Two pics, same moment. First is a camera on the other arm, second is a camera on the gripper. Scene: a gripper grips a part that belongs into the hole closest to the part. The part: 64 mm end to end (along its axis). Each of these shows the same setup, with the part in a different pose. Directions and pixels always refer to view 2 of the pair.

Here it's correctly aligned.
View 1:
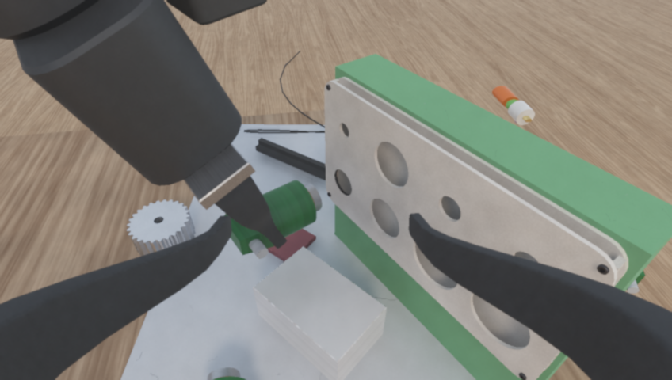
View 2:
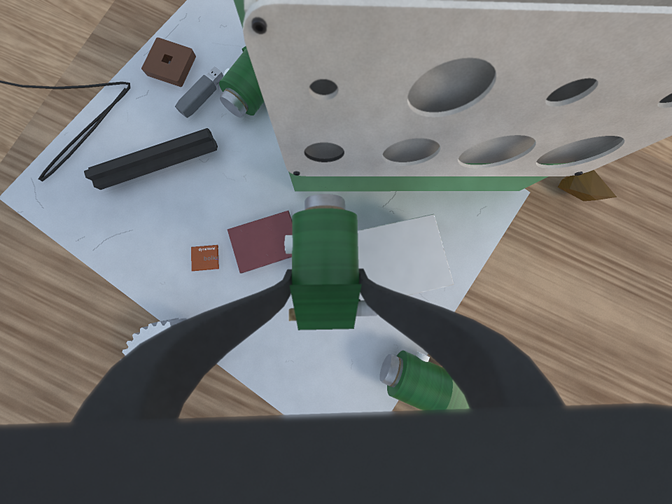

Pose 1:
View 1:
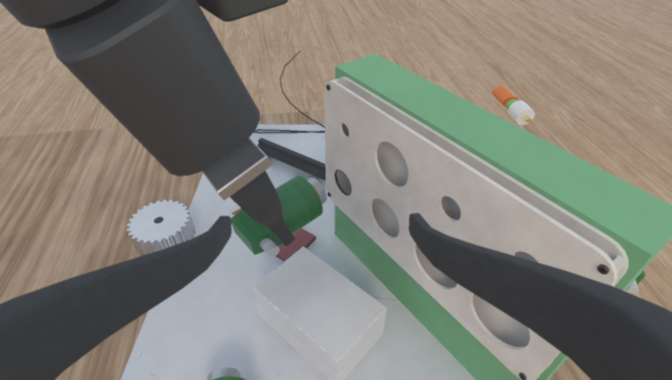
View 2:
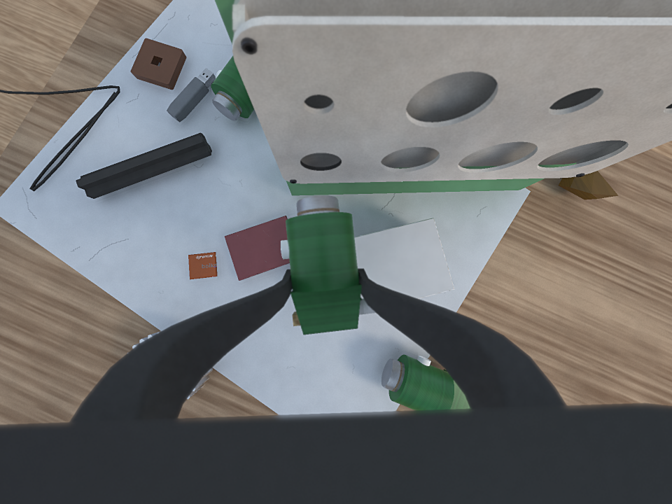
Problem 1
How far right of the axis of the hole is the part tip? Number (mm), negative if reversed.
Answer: -3

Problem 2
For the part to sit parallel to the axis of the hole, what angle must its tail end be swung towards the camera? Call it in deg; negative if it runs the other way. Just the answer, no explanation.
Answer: 5

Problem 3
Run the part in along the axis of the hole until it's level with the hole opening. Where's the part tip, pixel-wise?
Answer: (315, 160)
